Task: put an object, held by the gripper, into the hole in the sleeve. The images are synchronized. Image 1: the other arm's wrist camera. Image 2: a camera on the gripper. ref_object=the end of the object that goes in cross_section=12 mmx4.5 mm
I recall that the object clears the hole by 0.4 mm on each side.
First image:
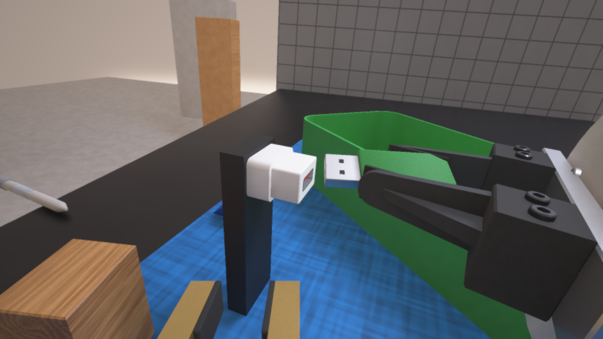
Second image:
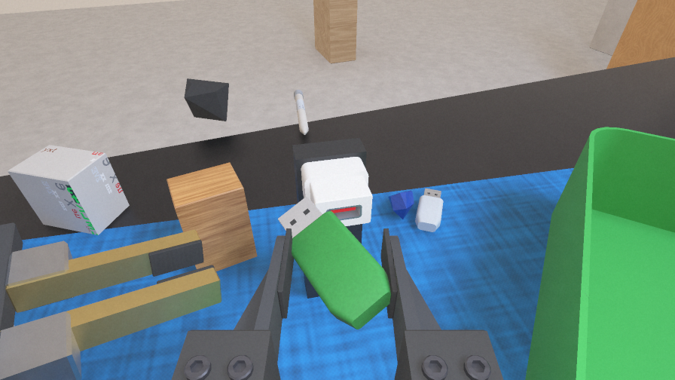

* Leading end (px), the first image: (324, 169)
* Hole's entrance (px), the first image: (308, 179)
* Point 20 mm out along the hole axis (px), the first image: (352, 189)
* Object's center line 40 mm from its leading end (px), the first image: (436, 176)
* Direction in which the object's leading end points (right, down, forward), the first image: [-1.00, -0.06, -0.01]
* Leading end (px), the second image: (295, 210)
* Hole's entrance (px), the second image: (344, 213)
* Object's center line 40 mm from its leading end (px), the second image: (363, 298)
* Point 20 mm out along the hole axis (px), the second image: (356, 251)
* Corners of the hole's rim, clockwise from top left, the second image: (327, 210), (360, 206), (359, 216), (327, 220)
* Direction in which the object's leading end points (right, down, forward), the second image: [-0.52, -0.52, 0.68]
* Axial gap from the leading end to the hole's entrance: 11.7 mm
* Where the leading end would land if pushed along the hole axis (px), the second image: (291, 189)
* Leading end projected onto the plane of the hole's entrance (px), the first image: (294, 163)

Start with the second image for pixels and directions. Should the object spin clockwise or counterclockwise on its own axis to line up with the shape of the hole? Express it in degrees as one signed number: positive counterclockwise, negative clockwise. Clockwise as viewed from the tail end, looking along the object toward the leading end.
-24

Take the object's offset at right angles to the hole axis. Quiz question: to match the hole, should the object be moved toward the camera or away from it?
Away from it

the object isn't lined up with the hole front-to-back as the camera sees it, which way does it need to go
back, away from the camera

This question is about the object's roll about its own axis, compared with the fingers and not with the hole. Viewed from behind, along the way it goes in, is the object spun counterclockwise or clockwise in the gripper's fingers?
counterclockwise

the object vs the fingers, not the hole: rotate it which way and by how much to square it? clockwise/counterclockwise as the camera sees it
clockwise, 24°

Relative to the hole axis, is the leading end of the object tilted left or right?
Left
